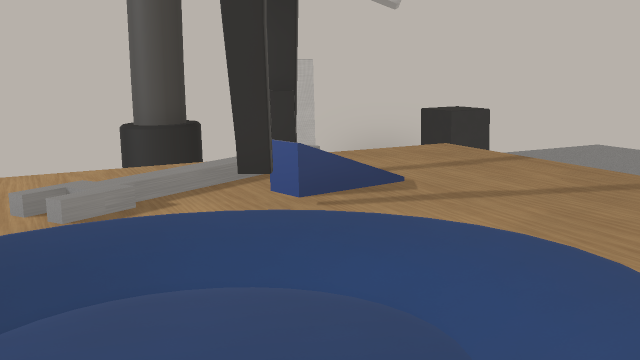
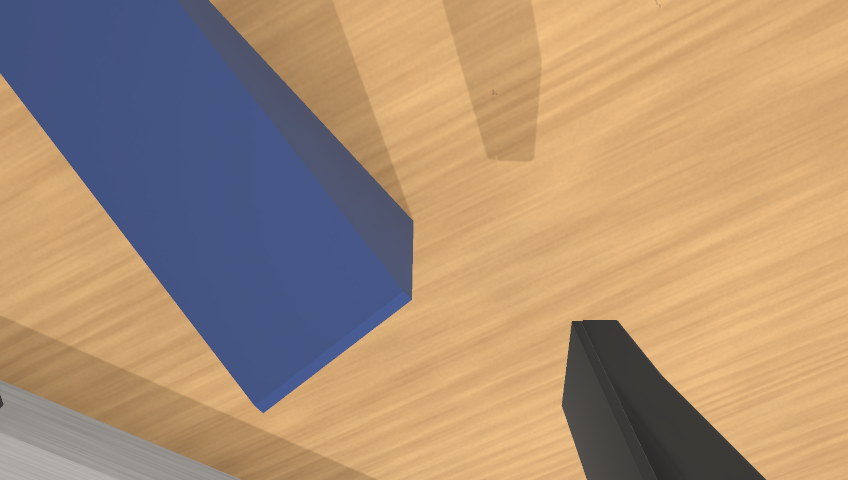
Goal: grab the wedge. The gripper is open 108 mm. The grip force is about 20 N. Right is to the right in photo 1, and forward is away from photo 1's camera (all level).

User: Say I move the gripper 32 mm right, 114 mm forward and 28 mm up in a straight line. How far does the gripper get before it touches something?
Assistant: About 37 mm
